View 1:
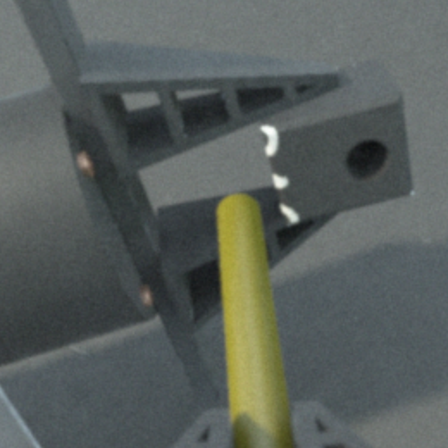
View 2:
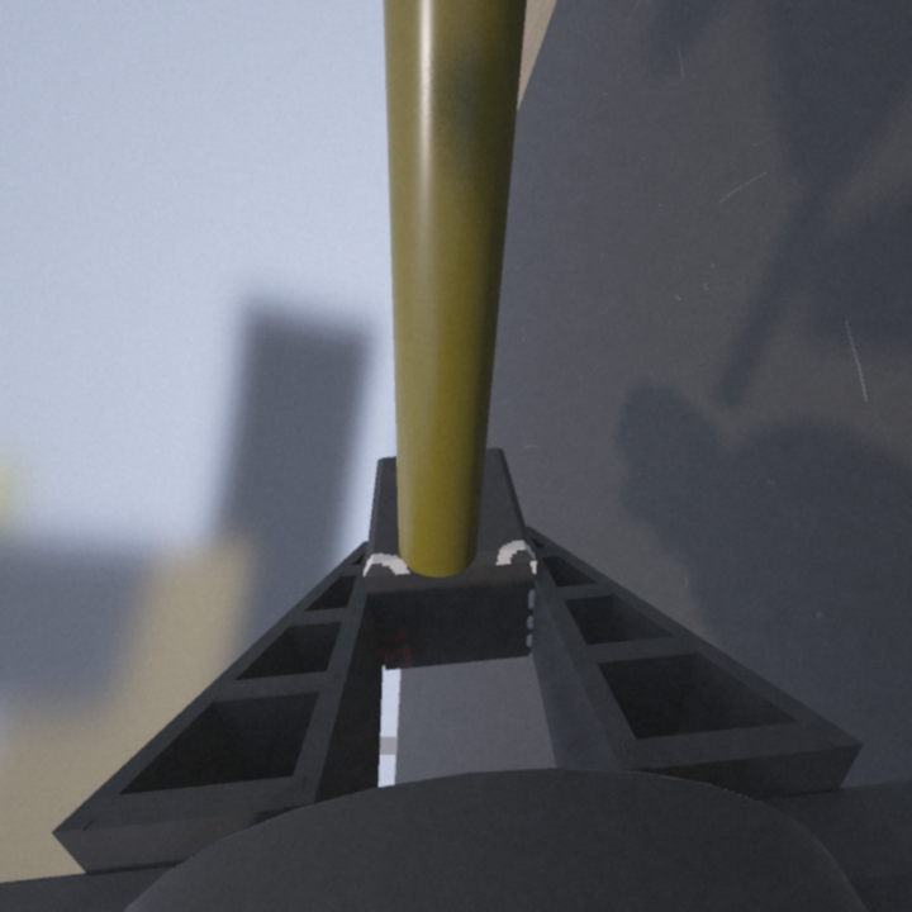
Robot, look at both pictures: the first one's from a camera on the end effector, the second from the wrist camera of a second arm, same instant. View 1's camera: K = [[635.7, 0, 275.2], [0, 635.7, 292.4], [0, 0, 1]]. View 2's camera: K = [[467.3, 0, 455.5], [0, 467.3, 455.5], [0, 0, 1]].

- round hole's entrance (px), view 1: [368, 161]
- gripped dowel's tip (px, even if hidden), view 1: [238, 209]
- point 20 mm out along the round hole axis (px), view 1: [388, 207]
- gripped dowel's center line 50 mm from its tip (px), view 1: [259, 406]
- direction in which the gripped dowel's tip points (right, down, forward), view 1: [-0.10, -0.67, 0.73]
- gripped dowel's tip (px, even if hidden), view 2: [438, 552]
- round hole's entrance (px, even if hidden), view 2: [445, 475]
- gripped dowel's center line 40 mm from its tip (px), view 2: [451, 109]
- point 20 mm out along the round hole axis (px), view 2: [436, 369]
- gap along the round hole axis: 10 mm
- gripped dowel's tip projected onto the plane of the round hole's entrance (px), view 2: [444, 611]
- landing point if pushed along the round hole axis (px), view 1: [237, 186]
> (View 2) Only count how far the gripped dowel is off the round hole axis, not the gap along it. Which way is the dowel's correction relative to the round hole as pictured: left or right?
Right
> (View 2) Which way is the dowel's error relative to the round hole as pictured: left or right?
Left
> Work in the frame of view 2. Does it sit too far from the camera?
No.
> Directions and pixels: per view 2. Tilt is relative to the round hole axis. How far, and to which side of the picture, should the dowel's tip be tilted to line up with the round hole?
6° to the right
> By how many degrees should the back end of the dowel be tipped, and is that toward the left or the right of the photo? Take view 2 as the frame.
6°, toward the left.
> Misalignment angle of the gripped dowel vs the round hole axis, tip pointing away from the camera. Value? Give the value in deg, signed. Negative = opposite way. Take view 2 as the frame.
0
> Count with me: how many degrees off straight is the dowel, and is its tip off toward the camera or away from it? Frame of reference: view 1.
6 degrees, toward the camera.
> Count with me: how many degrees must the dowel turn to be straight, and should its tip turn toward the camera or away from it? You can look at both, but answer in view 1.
6 degrees, away from the camera.
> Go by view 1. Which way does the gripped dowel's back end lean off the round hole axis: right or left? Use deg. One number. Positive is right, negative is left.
0
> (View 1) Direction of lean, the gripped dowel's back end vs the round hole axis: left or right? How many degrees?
0°
